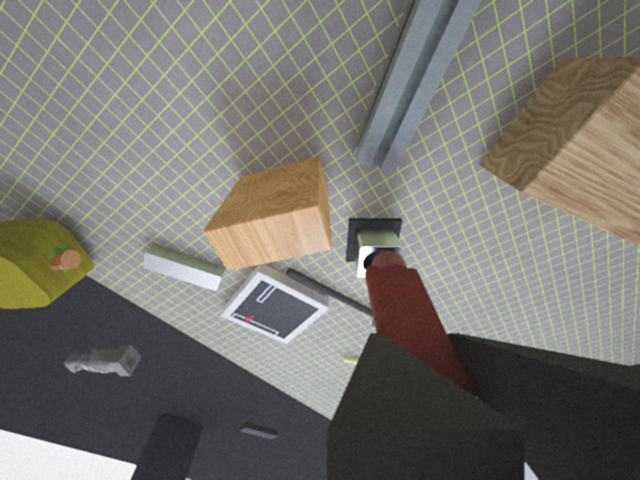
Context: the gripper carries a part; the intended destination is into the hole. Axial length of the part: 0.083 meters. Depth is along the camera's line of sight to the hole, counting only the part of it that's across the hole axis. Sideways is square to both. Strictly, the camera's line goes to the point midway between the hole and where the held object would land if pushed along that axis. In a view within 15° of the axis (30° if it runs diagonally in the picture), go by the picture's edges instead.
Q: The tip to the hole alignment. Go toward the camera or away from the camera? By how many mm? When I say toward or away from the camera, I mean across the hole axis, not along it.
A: away, 2.7 mm
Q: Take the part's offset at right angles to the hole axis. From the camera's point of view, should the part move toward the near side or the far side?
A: Toward the far side.
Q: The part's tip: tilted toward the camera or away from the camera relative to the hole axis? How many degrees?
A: 0°
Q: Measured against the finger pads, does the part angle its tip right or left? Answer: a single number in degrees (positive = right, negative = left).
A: 0
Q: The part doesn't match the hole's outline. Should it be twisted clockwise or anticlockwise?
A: anticlockwise
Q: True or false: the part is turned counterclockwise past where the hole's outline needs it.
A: False
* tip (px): (387, 263)
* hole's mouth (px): (378, 262)
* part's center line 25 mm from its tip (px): (398, 296)
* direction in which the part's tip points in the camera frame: [0.01, -0.58, 0.82]
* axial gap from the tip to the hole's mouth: 5.4 mm
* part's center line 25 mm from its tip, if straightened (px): (398, 296)
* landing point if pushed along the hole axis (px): (385, 257)
